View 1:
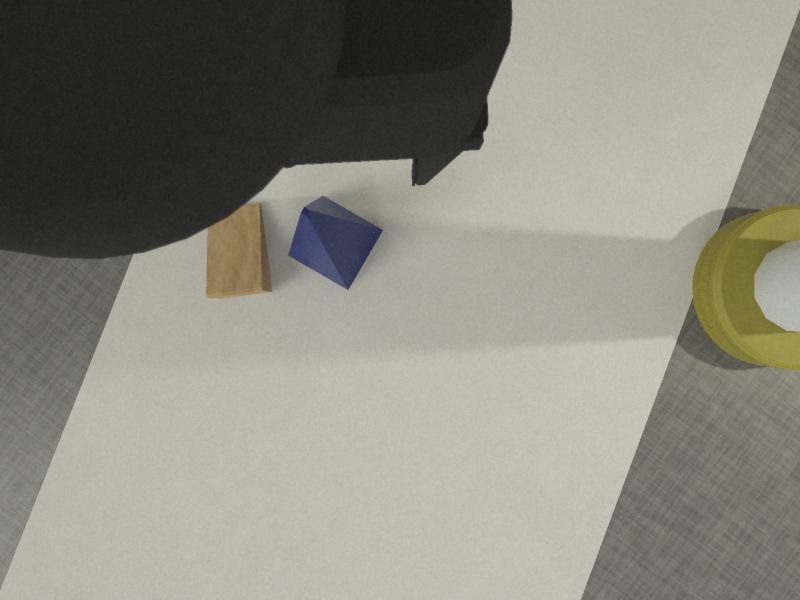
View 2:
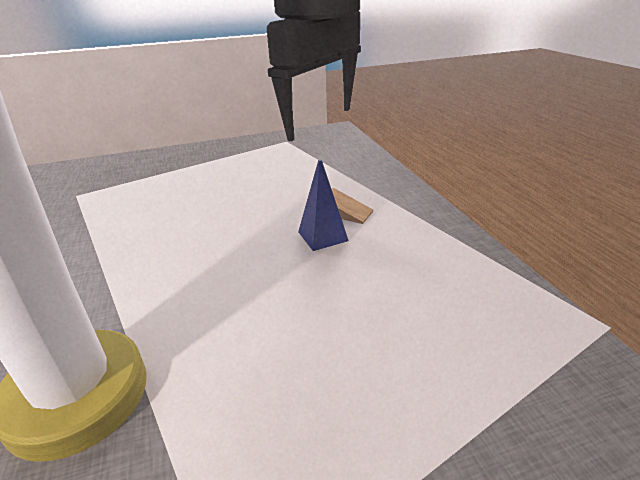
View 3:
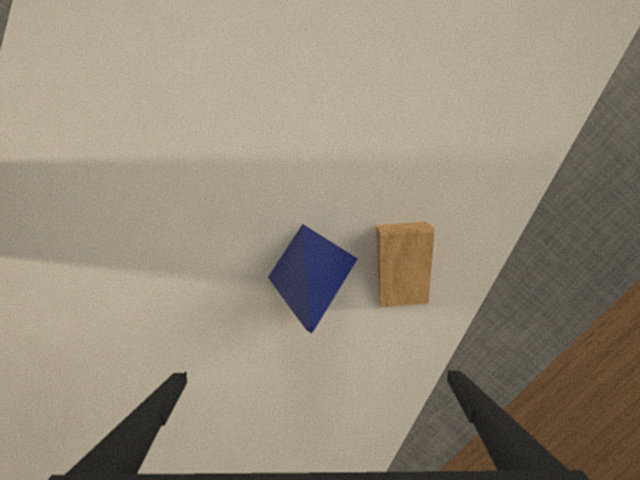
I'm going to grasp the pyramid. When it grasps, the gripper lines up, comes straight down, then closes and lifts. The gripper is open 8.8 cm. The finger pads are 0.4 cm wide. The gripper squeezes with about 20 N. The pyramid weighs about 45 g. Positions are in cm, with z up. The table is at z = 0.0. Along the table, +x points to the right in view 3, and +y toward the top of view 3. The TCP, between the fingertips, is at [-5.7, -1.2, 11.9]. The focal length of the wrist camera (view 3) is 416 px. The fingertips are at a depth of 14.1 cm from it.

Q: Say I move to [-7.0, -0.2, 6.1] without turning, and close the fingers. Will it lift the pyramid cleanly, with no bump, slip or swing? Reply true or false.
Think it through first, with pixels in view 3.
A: Open fingertips: [195, 290] and [382, 289]
Their height above the table: 6.1 cm
Way in: clear.
The fingers overlap it by 0.9 cm from their tips.
They only catch its edge, so the first finger pushes it aside.
Answer: false
